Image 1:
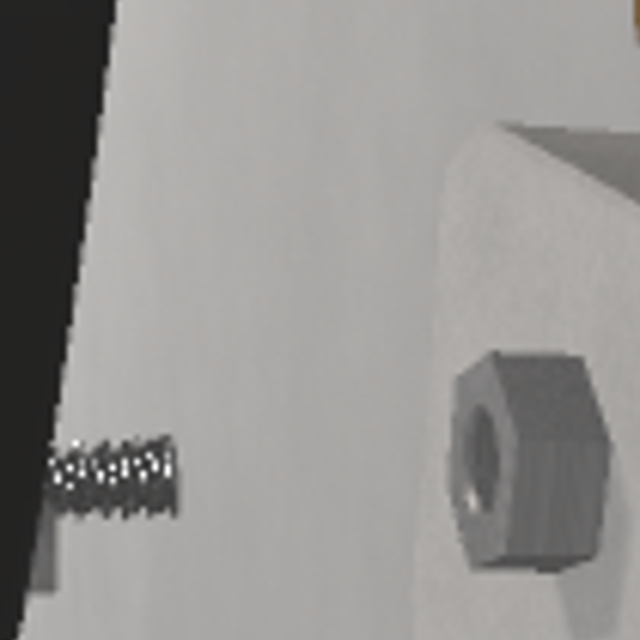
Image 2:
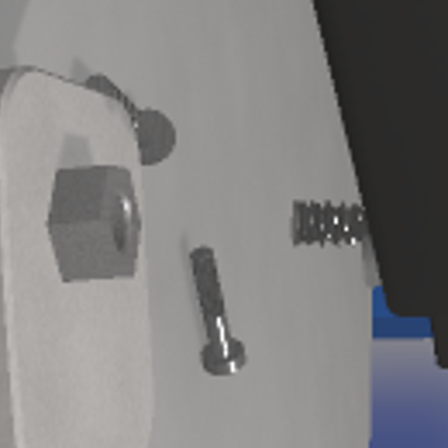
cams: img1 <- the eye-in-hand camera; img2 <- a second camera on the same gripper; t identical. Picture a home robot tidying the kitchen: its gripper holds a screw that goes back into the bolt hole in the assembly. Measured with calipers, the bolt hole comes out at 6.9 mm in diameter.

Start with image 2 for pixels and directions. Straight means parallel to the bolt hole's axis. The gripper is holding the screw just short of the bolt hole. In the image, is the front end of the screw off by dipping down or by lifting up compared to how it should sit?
up
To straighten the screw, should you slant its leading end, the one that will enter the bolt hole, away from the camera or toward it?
away
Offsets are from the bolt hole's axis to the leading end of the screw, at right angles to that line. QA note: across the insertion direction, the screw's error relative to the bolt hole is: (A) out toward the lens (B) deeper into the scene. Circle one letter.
B
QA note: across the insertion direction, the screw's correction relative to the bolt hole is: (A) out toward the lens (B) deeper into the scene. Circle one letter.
A
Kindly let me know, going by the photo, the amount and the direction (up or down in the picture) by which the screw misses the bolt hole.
Down, 1.5 mm
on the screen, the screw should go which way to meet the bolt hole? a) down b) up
b
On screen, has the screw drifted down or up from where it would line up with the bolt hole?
Down
